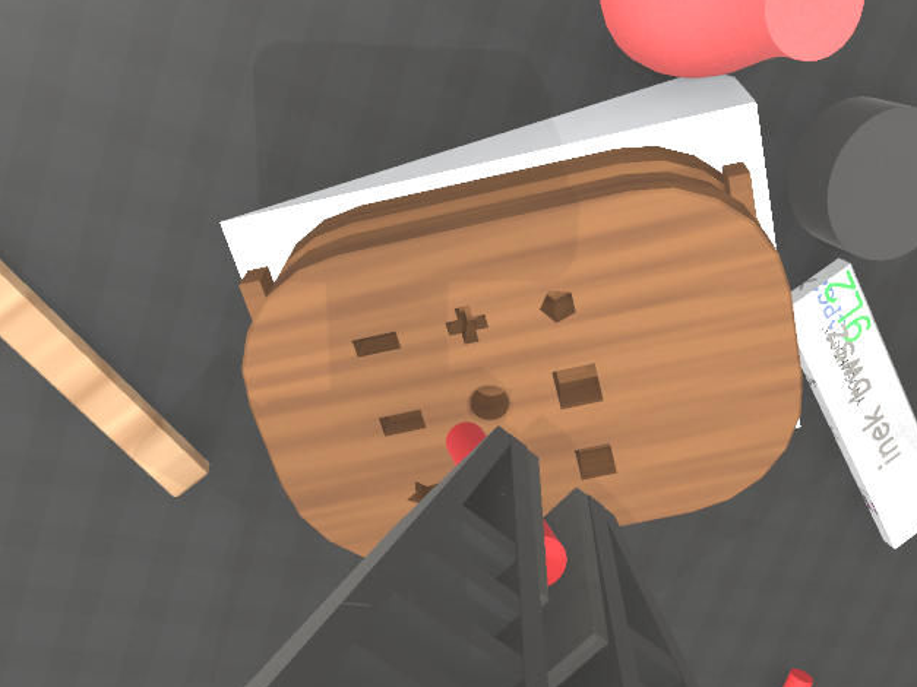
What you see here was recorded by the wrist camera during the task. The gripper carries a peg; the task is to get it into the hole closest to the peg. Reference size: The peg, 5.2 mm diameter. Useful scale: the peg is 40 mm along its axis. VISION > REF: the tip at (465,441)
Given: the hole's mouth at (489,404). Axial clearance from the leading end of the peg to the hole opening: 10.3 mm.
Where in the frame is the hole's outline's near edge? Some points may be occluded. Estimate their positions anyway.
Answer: (491,387)
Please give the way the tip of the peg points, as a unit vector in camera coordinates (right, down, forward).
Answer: [-0.26, -0.21, 0.94]
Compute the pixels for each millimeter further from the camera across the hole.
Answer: 6.3
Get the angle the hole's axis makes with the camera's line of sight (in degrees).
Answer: 29
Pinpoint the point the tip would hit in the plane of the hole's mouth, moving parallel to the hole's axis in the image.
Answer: (469,402)
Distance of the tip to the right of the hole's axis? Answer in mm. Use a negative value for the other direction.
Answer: -3
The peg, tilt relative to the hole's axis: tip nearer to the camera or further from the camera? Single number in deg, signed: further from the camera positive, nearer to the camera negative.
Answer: 15
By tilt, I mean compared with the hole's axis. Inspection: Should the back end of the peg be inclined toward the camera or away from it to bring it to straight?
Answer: The back end should be inclined 15° away from the camera.
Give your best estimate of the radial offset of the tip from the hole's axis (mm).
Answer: 3
